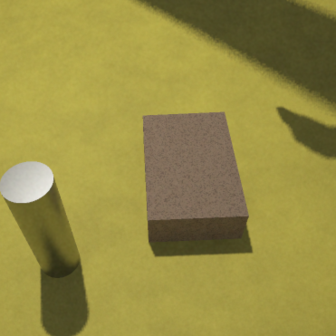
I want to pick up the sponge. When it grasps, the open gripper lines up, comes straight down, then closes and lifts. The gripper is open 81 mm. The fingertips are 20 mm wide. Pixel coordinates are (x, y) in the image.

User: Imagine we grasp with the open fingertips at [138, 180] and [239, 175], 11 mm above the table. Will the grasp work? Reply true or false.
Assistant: true
